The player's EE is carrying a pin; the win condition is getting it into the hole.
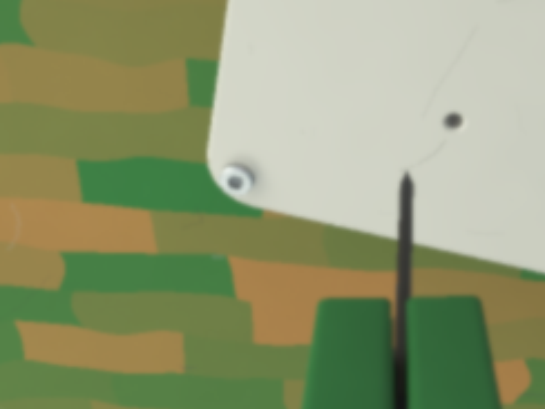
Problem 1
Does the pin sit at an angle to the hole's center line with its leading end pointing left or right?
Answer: Left
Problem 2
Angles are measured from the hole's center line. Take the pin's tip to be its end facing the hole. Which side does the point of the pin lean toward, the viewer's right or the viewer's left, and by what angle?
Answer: The viewer's left, 4°
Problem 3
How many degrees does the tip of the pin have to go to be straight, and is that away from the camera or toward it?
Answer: 4°, away from the camera
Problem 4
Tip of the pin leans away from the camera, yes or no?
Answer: No
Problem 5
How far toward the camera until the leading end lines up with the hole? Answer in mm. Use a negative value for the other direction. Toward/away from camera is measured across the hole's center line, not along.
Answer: -2
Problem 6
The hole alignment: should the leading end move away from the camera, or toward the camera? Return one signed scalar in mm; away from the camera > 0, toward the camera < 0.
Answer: 2
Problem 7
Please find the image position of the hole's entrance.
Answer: (454, 122)
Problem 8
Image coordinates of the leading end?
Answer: (407, 171)
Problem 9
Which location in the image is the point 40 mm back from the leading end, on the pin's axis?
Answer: (401, 380)
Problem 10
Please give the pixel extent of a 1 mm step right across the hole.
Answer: 6.4
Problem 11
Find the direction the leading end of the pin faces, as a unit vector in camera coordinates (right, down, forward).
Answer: [0.04, -0.66, 0.75]
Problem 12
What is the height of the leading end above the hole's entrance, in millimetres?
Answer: 18 mm
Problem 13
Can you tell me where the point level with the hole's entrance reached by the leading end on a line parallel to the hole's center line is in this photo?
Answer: (417, 106)
